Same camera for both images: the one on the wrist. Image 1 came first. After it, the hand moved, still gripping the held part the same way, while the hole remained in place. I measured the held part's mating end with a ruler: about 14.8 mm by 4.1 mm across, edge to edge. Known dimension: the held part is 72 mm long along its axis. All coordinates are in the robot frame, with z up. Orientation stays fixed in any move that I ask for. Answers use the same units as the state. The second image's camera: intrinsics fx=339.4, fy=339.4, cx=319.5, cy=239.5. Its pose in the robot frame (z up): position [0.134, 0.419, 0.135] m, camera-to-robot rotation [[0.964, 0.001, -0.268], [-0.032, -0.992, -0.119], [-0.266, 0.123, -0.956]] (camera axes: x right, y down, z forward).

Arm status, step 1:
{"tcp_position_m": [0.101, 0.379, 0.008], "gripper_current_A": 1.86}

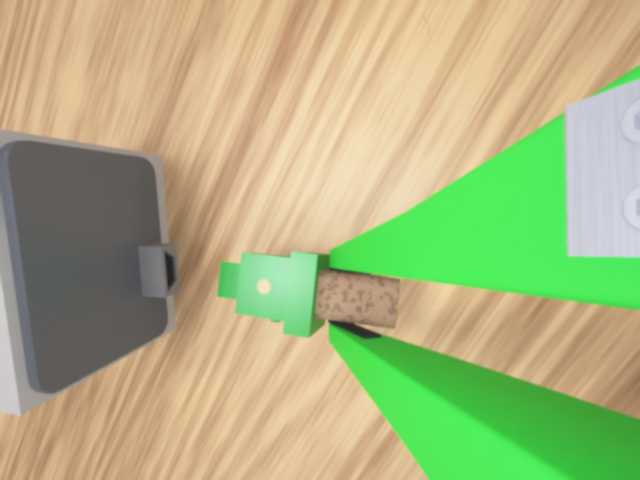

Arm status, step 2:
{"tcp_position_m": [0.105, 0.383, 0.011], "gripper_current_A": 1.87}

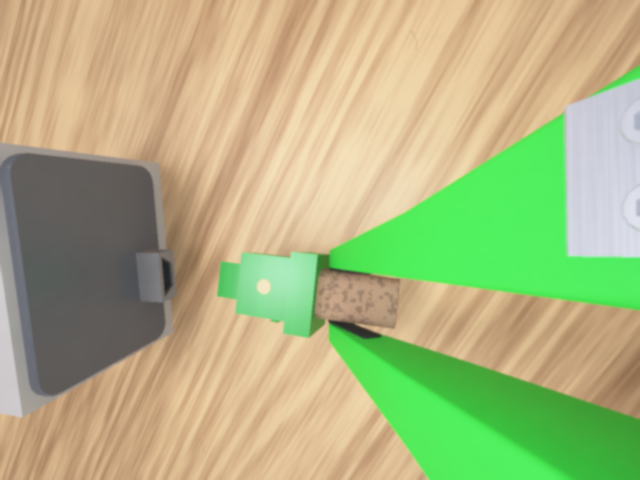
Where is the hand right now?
[0.105, 0.383, 0.011]

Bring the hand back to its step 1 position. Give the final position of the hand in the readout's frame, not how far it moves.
[0.101, 0.379, 0.008]

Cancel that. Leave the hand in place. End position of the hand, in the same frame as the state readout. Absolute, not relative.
[0.105, 0.383, 0.011]
